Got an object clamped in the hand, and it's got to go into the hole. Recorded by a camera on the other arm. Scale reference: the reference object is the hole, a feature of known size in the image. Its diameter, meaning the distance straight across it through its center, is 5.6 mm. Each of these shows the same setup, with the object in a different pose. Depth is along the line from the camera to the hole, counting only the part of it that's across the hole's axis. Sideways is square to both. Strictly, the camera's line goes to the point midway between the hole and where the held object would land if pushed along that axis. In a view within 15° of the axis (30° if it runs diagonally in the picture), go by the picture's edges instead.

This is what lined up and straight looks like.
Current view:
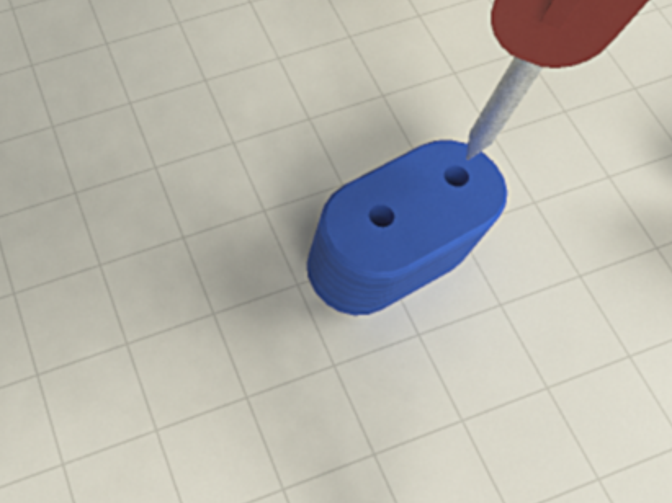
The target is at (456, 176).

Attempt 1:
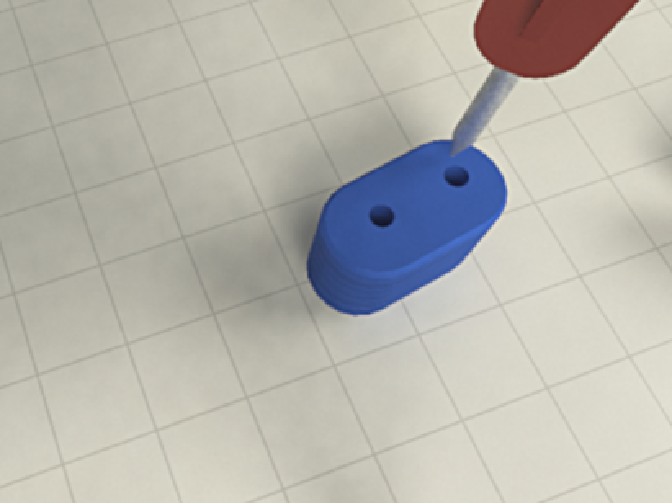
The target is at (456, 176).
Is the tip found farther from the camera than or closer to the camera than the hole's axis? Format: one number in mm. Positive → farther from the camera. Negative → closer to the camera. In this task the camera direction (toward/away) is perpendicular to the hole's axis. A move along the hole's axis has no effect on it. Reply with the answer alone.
+3.1

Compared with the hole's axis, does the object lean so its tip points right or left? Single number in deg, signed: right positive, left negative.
-2
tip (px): (451, 155)

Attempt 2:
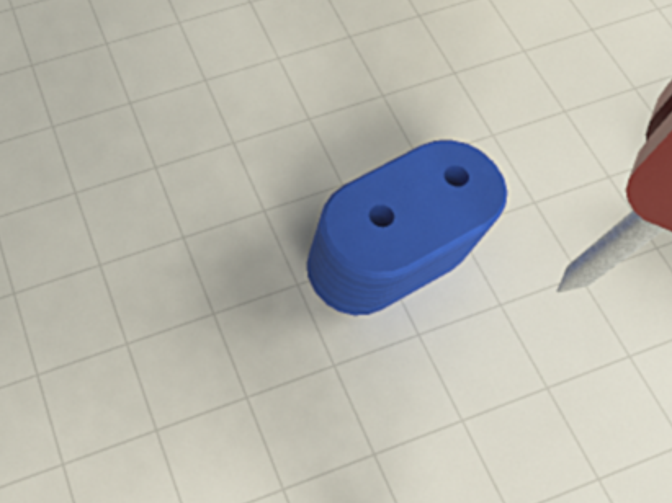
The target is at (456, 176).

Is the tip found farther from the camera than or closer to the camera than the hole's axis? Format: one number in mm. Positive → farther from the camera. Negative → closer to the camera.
-14.8
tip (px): (558, 291)
